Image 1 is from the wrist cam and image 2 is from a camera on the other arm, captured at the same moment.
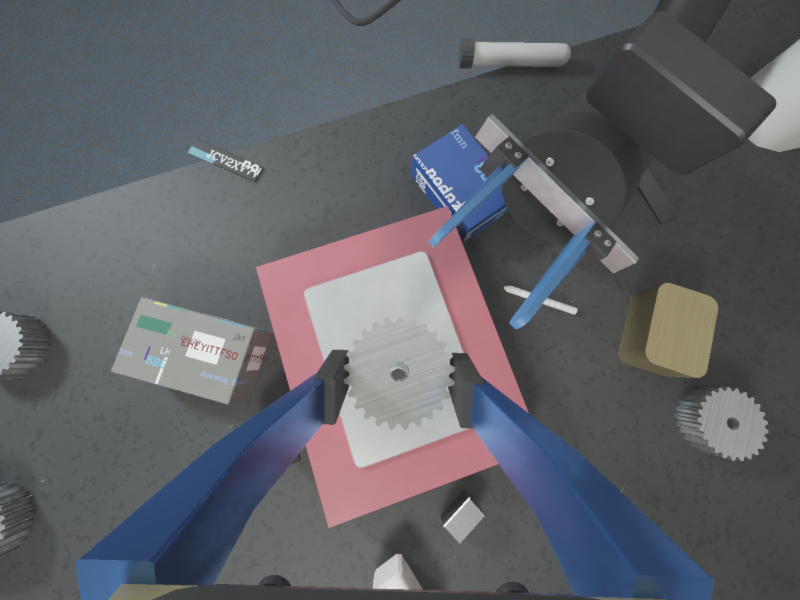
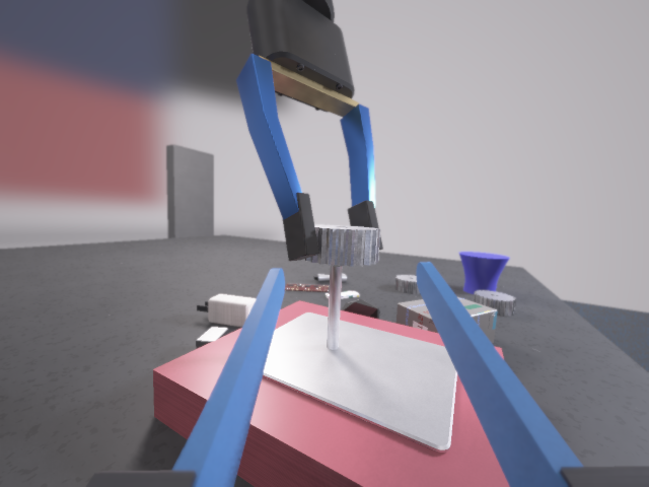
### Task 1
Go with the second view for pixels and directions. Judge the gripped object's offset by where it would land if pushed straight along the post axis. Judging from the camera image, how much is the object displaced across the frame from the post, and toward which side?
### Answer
2.1 mm toward the right
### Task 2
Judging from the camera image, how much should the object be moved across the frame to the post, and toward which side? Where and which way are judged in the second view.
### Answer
2.1 mm toward the left
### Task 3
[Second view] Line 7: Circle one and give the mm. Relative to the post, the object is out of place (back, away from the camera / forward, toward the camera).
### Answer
Forward, toward the camera, 2.6 mm
